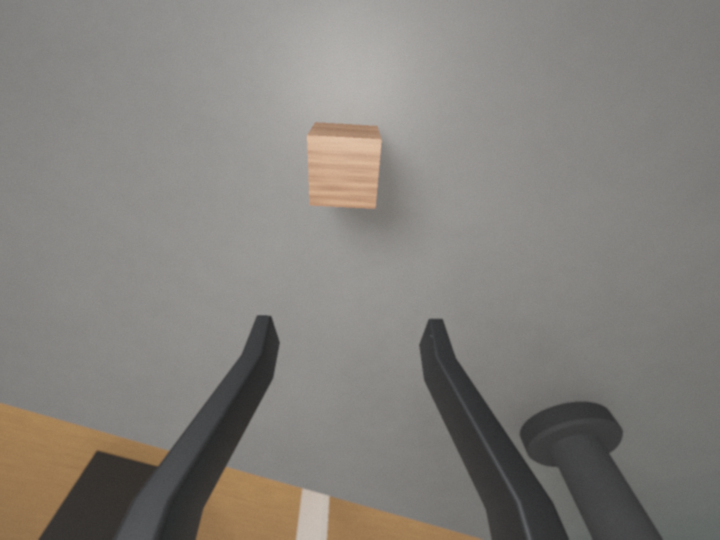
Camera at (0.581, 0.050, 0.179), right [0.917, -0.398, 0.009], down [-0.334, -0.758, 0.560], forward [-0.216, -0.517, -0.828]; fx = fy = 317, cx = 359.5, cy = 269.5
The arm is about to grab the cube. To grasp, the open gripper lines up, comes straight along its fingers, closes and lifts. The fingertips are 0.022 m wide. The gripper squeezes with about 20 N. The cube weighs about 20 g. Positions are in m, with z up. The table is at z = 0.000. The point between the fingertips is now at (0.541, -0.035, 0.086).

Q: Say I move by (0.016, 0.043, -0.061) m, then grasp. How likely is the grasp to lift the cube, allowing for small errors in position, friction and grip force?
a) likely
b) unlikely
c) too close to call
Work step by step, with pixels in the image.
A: Open fingertips: (283, 171) and (407, 175)
Their height above the table: 0.025 m
Way in: clear.
The fingers overlap it by 0.010 m from their tips.
Width at the pads: 0.032 m
Once gripped, the pads press on it head-on.
Weight: about 20 g
Center of mass: (344, 164)
The pads can hold that.
Answer: a
